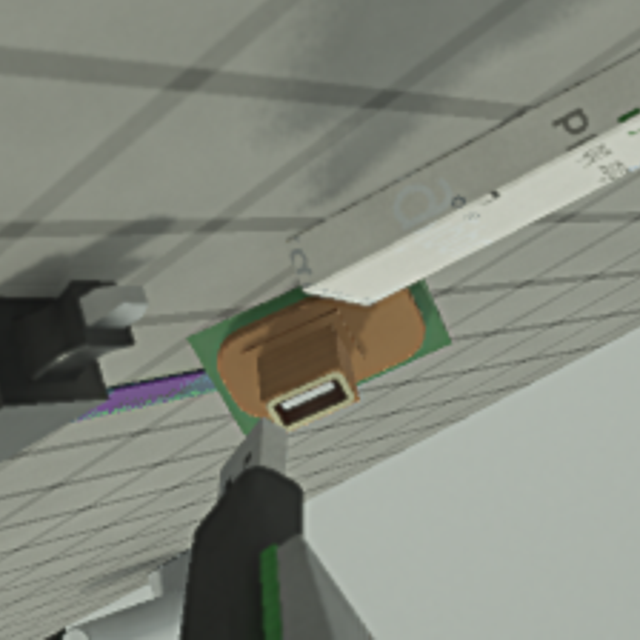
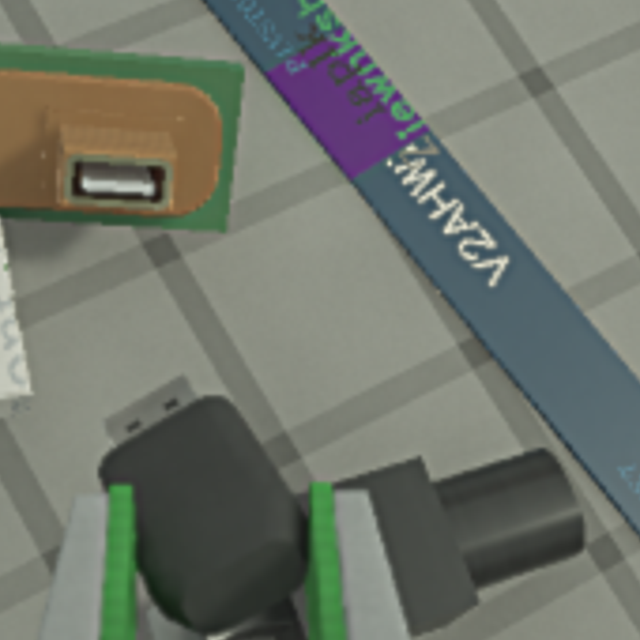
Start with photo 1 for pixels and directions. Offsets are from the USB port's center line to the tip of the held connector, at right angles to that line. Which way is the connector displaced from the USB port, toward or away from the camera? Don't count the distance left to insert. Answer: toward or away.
toward
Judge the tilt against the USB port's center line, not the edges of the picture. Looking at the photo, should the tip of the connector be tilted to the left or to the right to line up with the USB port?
To the left.
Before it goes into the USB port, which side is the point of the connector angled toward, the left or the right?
It's angled toward the right.
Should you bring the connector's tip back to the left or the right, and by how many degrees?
The left, 7°
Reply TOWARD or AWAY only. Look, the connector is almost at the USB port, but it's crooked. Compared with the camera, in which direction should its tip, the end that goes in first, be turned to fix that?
AWAY
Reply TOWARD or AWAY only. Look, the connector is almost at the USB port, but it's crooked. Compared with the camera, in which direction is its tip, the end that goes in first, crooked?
TOWARD
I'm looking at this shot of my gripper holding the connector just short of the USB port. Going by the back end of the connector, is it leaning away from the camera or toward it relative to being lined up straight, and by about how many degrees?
Away from the camera, 3°
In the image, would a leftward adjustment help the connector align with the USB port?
No
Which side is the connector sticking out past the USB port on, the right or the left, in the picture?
left
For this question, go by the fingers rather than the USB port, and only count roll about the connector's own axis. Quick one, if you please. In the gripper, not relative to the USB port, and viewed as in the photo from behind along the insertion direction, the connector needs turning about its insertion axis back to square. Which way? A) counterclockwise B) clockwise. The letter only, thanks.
B
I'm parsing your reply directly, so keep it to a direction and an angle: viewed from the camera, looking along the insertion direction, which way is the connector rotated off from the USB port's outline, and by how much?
counterclockwise 33°
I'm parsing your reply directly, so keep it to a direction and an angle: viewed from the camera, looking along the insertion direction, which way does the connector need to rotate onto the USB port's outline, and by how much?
clockwise 33°
